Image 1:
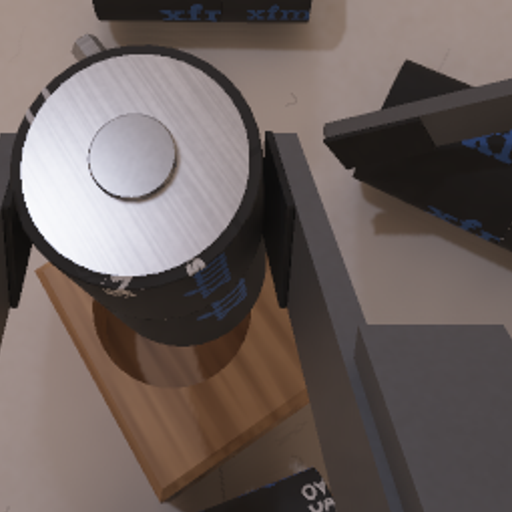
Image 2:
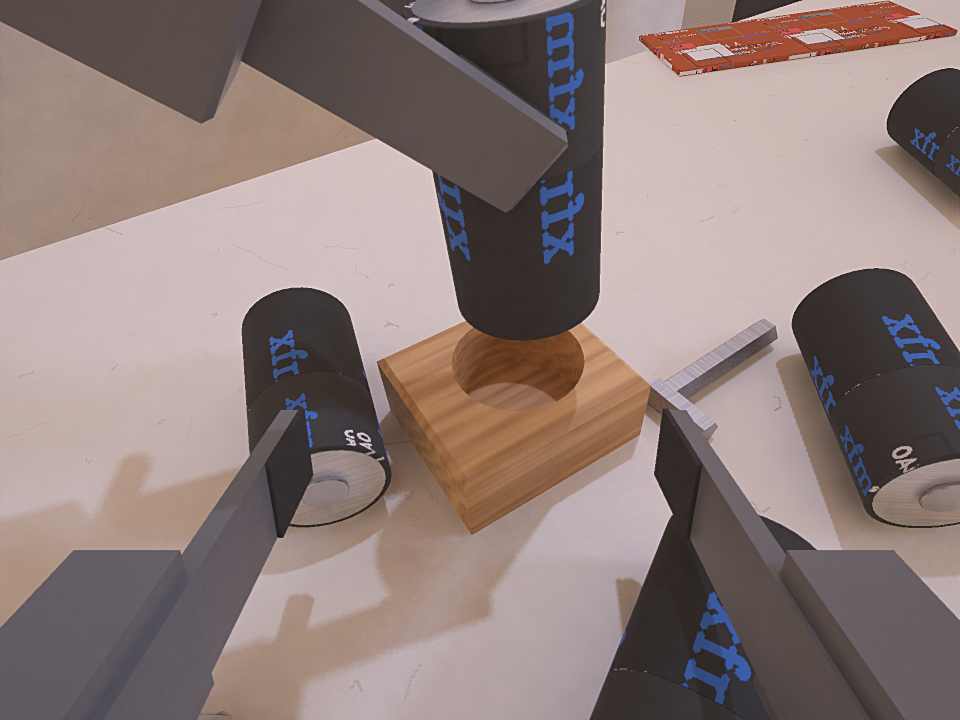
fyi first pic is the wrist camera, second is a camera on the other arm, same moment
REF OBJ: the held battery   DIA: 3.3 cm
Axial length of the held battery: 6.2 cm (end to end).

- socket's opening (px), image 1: (171, 302)
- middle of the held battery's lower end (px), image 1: (182, 258)
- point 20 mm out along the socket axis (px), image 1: (164, 280)
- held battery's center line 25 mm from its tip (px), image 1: (166, 227)
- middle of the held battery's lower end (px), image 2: (527, 293)
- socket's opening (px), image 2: (517, 358)
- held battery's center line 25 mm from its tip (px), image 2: (519, 196)
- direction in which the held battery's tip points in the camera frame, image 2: [0.12, 0.71, 0.69]
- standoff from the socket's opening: 26 mm
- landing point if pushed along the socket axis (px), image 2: (528, 369)
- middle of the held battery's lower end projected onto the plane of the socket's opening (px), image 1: (189, 289)
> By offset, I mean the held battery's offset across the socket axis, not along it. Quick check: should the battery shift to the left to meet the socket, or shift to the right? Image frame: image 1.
It should shift to the left.
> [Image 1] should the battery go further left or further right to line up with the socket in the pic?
further left
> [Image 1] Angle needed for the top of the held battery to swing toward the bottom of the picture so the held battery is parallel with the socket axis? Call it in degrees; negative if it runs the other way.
-3.3
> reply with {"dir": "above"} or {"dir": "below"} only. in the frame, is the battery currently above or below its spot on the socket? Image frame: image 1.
{"dir": "above"}
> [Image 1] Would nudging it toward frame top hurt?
Yes
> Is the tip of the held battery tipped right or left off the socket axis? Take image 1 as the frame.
right
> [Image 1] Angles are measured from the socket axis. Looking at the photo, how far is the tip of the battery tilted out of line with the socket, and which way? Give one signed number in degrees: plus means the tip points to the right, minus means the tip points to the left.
2.6°
